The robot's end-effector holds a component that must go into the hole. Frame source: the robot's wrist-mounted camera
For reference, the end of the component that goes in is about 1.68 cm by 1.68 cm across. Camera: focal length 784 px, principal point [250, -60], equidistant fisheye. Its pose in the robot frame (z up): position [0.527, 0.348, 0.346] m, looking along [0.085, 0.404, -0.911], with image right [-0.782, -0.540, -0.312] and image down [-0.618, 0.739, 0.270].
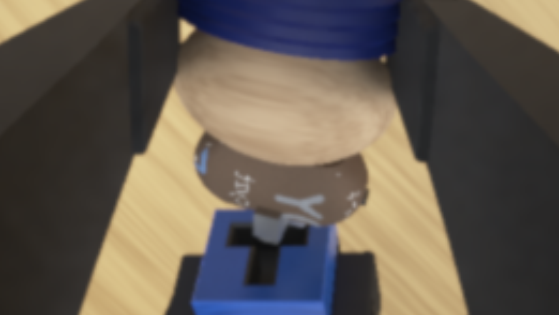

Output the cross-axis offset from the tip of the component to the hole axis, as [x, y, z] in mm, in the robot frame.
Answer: [2.3, 2.8, 2.5]

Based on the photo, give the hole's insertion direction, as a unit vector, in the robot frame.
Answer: [-0.65, 0.72, -0.22]

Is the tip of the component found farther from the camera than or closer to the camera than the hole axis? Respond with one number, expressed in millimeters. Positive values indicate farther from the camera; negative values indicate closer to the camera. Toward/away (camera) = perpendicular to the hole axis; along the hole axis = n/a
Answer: +0.7

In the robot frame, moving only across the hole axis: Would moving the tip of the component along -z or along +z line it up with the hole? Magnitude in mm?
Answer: 2.5 mm +z

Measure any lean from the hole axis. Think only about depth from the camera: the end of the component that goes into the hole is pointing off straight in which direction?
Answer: Away from the camera

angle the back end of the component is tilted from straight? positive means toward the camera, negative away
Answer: +3°

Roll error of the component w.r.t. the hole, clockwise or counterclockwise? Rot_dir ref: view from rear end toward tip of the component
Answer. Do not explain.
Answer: Clockwise

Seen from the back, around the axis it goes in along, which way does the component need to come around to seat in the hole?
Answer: Counterclockwise

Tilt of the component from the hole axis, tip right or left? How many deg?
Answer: 10 degrees left

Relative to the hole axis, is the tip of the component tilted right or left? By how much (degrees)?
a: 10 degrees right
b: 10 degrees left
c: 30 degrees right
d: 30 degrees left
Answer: b

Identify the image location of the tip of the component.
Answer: [278, 226]

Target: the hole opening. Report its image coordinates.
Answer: [264, 252]

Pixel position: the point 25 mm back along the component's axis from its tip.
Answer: [280, 142]

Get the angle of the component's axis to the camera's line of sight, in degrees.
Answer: 41

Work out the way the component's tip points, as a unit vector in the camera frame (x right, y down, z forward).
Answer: [0.00, 0.88, 0.47]

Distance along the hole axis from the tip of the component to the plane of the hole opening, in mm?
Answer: 6.4 mm

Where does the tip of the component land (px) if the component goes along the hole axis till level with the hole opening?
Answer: [283, 245]

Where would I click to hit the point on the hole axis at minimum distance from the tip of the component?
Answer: [259, 233]

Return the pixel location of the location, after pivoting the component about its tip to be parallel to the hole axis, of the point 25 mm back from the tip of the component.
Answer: [256, 142]

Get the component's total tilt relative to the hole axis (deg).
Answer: 11
